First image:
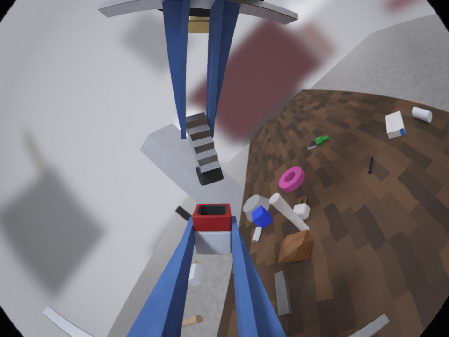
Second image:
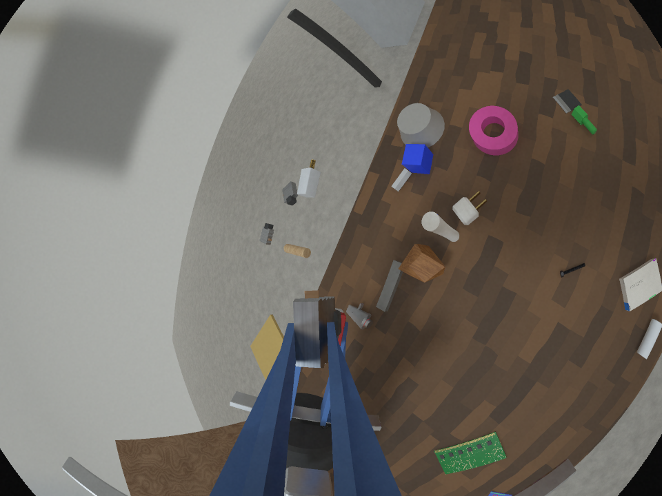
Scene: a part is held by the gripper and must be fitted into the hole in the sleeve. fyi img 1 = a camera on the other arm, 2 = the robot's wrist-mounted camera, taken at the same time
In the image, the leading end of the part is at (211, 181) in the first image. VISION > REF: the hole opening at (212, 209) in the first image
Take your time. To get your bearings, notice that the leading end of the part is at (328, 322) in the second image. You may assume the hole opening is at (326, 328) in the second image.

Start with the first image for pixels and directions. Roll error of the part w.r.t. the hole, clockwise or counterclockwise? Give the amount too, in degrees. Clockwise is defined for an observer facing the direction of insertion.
Counterclockwise, 13°
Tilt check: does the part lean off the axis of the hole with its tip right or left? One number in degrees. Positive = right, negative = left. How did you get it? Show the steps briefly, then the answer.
Tip at (211, 181)
30 mm back along its center line: (199, 140)
If it were straight, that would be at (210, 138)
The difference has a component of 11.1 px left
At about 1.45 px/mm, that's 11.1 / 1.45 = 7.7 mm
Its back end leans asin(7.7 / 30) = 15° that way, so its tip points right
=> 15
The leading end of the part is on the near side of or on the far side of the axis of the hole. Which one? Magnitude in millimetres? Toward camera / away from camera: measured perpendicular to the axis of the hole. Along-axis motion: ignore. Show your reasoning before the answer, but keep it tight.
The first image: tip at (211, 181), hole at (212, 209)
The second image: tip at (328, 322), hole at (326, 328)
Let g be the gap along the axis, d the offset away from the first image's camera, and s the offset to the right in the first image
s ≈ 0.2 mm
In the first image it looks 19.7 mm out along the axis: 0.93 g + 0.37 d = 19.7
In the second image it looks -3.9 mm out along the axis: 0.22 g - 0.95 d + 0.21 s = -3.9
Solving: g = 17.9 mm, d = 8.3 mm
=> Far side, 8.3 mm
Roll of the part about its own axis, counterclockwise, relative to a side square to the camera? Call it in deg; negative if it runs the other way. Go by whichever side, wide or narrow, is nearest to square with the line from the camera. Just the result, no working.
6
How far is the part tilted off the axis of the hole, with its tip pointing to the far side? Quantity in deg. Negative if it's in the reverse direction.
-2
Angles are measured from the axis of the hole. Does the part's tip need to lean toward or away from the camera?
It needs to lean away from the camera.
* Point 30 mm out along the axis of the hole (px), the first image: (210, 165)
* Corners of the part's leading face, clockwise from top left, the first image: (200, 183), (219, 176), (224, 179), (202, 186)
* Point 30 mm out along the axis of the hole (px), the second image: (327, 340)
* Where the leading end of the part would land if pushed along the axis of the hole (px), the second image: (327, 317)
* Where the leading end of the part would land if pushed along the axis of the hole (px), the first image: (212, 205)
